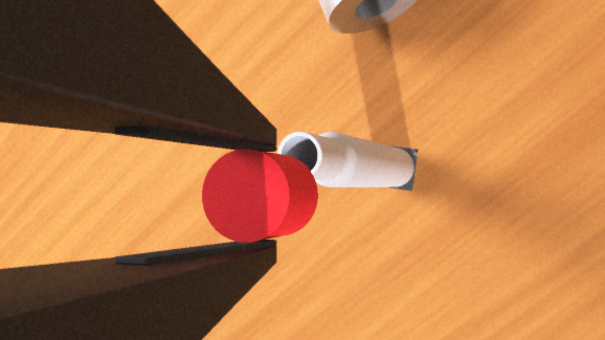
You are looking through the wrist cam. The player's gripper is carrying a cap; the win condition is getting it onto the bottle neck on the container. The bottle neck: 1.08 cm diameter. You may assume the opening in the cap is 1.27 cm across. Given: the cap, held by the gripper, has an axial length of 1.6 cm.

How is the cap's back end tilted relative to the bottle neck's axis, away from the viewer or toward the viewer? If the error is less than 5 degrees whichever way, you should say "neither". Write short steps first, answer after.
If it were straight, the cap would be seen about 24° from end-on
It's seen about 21° from end-on
Its back end leans 24 - 21 = 3° toward the viewer, so its leading end points away from the viewer
So: neither
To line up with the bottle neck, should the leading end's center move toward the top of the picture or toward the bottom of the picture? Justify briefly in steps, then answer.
Leading end at (279, 195), bottle neck at (299, 155)
Gap along the axis ≈ 20.8 mm
Pushed straight on, it lands at (318, 193)
Its miss has a component of 37.4 px toward the bottom of the picture
Scale that way ≈ 4.5 px/mm
Offset = 37.4 / 4.5 = 8.3 mm
So: up
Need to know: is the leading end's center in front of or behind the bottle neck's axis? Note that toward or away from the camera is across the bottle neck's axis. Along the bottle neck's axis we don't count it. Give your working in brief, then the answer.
Leading end at (279, 195), bottle neck at (299, 155)
Gap along the axis ≈ 20.8 mm
Pushed straight on, it lands at (318, 193)
Its miss has a component of 20.6 px toward the viewer
Scale that way ≈ 4.21 px/mm
Offset = 20.6 / 4.21 = 4.9 mm
So: in front
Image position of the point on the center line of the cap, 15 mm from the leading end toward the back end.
(246, 195)
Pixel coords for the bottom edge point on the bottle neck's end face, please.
(298, 179)
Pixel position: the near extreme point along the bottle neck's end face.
(321, 156)
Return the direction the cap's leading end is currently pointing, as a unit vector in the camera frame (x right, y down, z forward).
[0.21, -0.01, 0.98]
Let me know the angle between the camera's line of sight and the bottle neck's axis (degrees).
22 degrees
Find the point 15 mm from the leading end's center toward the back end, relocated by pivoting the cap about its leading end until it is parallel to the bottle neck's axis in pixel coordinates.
(242, 196)
